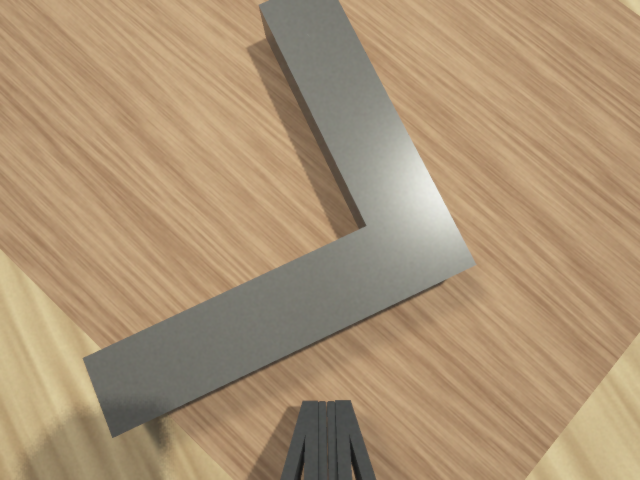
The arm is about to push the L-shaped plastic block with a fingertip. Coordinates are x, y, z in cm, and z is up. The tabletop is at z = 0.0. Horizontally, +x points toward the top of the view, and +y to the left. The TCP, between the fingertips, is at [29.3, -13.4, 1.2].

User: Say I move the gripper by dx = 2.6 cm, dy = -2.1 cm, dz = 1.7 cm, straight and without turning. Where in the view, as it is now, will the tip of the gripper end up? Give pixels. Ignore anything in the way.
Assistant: [406, 319]

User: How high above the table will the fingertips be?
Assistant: 2.9 cm

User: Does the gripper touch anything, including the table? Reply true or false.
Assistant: false
